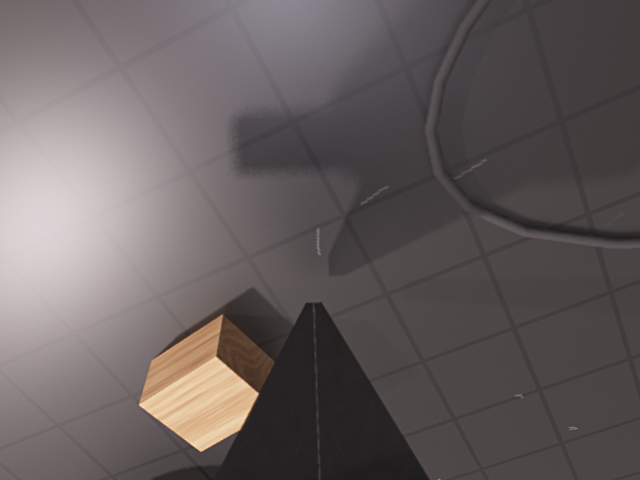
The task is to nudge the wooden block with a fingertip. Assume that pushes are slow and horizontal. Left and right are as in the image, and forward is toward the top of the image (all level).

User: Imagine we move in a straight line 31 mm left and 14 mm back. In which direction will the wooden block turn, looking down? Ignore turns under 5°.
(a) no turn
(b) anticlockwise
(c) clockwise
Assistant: b

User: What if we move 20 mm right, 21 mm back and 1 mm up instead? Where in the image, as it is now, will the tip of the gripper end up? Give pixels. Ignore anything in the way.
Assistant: (377, 362)

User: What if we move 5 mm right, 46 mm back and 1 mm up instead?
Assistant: (328, 419)

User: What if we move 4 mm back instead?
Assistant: (314, 320)

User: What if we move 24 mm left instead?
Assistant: (232, 311)
